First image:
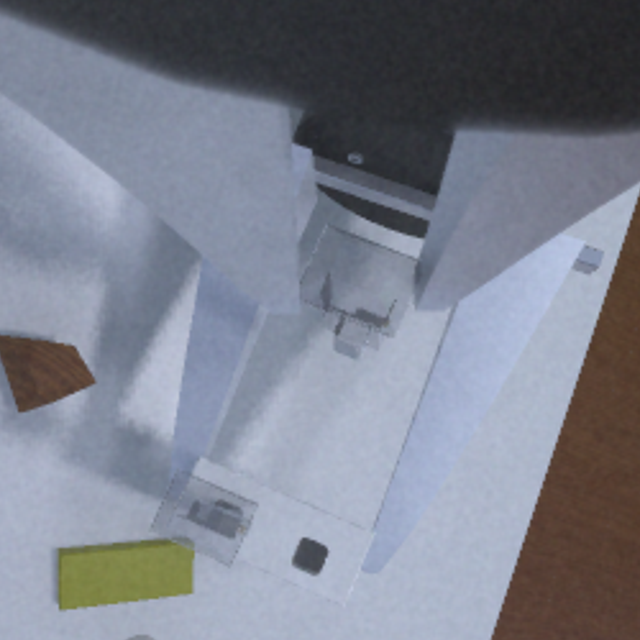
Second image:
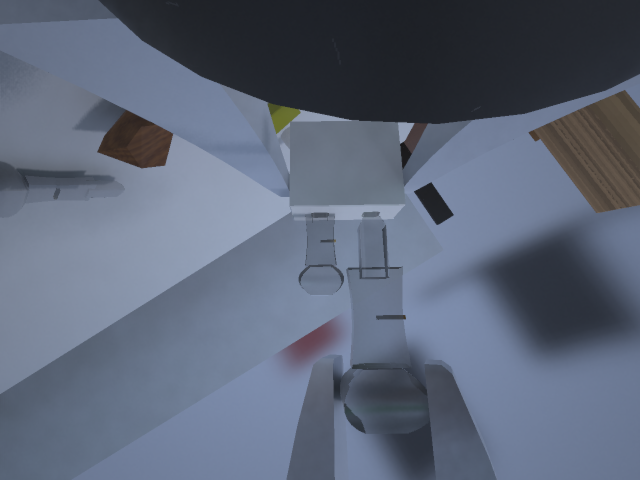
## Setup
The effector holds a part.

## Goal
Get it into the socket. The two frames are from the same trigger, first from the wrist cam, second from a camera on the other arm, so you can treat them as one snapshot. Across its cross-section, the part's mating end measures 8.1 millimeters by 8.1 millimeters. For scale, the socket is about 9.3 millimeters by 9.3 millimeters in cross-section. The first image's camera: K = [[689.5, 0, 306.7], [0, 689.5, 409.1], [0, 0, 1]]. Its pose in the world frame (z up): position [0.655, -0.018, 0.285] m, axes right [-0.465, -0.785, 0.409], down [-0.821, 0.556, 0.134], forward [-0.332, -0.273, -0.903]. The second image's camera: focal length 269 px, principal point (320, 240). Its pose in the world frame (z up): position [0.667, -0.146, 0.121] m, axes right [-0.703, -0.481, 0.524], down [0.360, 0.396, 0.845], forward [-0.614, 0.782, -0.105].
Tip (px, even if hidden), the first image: (351, 346)
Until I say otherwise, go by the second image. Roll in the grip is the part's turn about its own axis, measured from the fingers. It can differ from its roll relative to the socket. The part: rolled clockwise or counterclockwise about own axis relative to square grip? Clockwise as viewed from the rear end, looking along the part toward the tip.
Clockwise
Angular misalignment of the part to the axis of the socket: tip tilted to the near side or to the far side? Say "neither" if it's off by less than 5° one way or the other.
neither
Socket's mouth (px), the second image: (370, 214)
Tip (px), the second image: (370, 214)
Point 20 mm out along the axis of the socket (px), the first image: (308, 559)
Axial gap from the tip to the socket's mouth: 19.4 mm
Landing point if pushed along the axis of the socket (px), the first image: (349, 362)
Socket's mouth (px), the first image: (309, 556)
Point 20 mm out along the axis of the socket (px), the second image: (372, 250)
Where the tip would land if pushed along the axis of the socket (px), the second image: (366, 159)
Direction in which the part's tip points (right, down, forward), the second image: [-0.02, -0.97, 0.23]
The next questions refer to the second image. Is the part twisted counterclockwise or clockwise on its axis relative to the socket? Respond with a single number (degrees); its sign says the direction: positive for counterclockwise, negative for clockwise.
0.0
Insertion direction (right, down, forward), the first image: [0.03, 0.17, 0.99]
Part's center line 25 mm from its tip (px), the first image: (354, 319)
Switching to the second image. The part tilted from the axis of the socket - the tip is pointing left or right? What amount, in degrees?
0.0°
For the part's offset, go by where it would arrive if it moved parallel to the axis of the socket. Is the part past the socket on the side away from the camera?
No
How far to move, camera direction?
59.6 mm away from the camera.
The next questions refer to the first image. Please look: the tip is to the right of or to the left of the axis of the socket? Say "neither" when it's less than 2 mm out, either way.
Right
